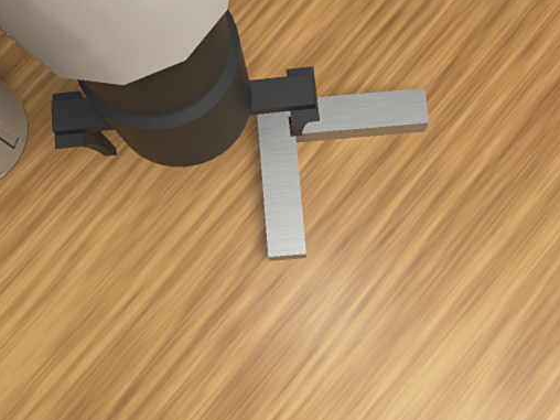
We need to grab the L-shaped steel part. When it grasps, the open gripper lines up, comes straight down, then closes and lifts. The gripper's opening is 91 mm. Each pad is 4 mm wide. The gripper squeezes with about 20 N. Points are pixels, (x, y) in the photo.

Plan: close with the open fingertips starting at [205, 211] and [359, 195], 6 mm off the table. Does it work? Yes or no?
Yes
